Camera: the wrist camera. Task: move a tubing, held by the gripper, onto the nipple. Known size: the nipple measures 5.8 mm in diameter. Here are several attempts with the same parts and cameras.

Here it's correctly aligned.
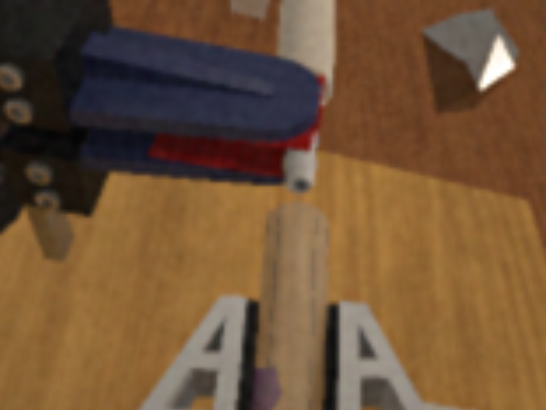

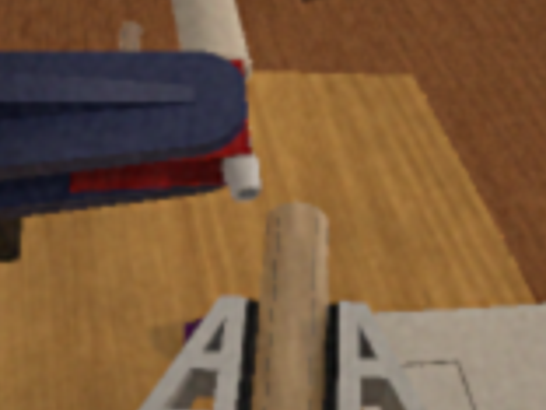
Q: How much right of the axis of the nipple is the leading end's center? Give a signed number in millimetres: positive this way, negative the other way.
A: +6.7

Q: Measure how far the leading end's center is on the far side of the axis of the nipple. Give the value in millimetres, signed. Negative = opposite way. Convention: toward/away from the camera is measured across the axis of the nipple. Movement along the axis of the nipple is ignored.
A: +9.6

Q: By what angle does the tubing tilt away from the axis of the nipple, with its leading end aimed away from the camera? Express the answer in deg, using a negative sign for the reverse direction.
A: +11
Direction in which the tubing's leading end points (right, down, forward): [0.06, -0.70, 0.71]
